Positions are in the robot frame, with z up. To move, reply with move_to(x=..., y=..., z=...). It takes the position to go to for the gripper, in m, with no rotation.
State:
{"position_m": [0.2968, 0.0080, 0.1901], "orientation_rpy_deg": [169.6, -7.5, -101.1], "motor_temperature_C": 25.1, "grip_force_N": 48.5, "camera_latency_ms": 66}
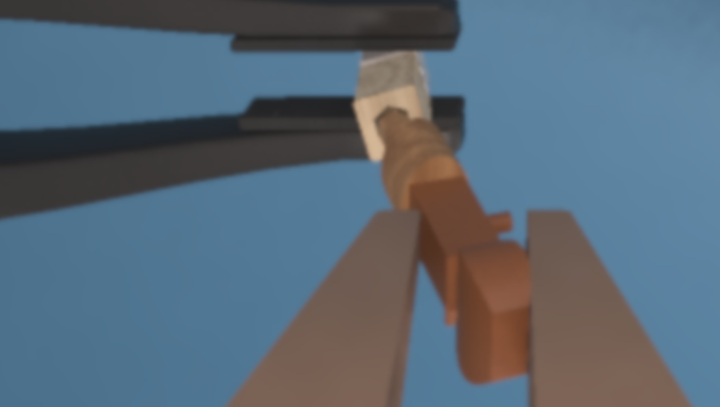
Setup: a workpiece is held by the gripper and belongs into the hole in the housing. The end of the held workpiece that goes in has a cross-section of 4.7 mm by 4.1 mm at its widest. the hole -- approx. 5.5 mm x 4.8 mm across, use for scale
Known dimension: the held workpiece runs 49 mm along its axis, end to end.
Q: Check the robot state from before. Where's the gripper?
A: [0.2968, 0.0080, 0.1901]
